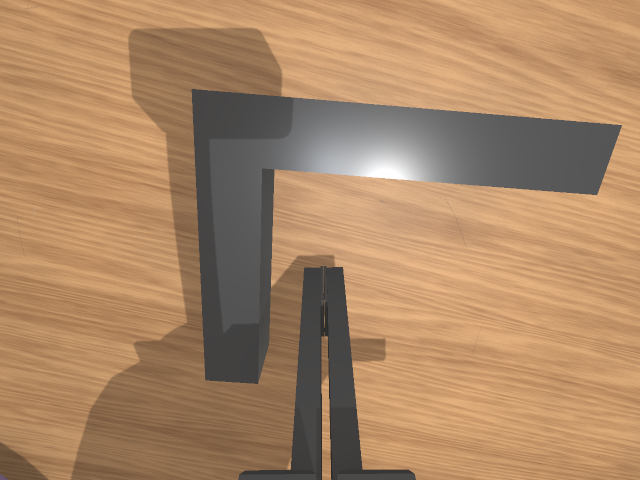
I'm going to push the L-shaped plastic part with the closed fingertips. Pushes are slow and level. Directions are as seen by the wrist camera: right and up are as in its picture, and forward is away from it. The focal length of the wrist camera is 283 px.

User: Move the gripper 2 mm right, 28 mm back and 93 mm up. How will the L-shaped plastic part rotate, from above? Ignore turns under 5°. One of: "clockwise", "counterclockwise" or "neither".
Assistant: neither

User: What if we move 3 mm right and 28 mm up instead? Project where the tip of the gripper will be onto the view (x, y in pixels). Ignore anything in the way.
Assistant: [329, 225]

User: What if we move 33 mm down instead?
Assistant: [323, 353]

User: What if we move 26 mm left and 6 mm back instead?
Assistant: [267, 286]

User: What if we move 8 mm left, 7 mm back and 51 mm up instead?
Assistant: [305, 174]
